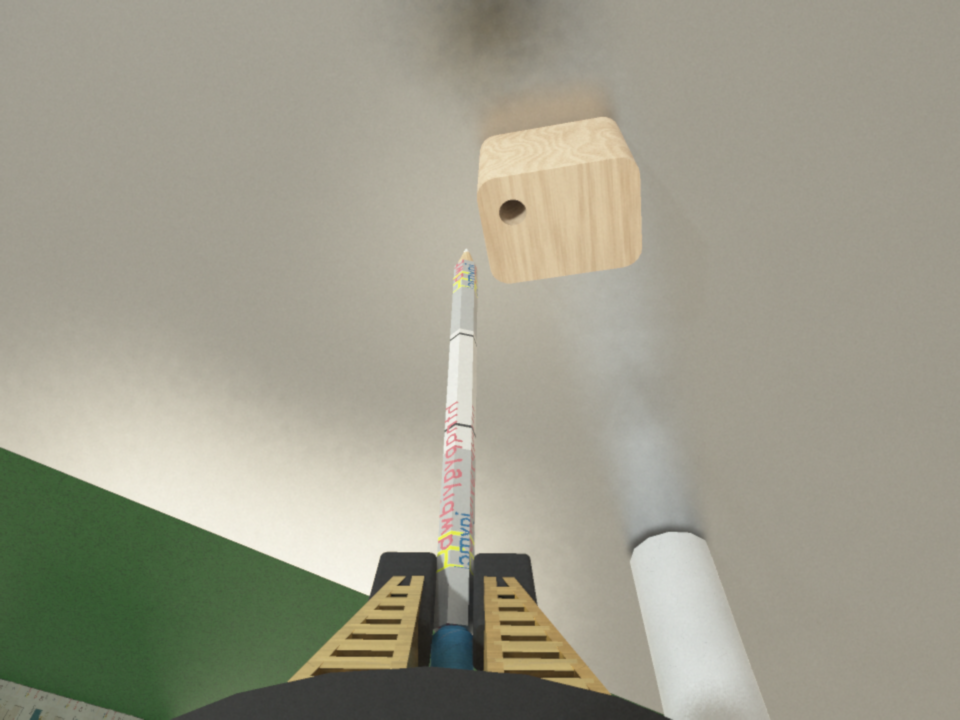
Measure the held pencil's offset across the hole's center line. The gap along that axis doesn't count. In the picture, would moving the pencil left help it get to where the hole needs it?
No
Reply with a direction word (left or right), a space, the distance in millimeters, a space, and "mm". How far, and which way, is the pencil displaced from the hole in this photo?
left 14.6 mm
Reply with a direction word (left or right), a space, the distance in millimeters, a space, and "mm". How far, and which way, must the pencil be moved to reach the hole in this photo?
right 14.6 mm
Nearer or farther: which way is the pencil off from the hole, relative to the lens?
Farther
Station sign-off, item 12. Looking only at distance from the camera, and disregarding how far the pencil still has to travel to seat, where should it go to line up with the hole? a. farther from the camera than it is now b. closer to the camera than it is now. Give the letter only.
b
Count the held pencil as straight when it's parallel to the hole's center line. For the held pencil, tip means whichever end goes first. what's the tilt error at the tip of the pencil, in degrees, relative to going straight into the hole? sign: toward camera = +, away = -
+6°
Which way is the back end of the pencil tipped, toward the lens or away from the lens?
Away from the lens
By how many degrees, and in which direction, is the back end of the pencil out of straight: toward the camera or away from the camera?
6°, away from the camera
